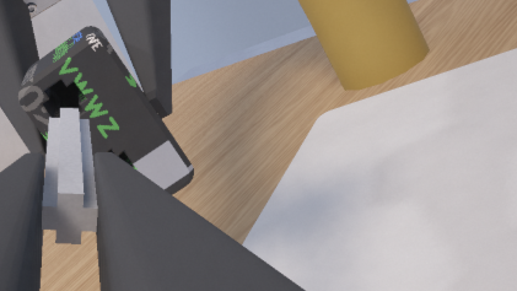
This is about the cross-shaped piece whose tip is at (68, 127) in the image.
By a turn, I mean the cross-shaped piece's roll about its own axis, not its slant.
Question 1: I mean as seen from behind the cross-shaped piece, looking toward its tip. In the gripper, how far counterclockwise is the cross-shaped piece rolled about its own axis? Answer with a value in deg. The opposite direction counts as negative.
-3.4
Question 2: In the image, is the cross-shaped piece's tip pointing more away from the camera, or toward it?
Away
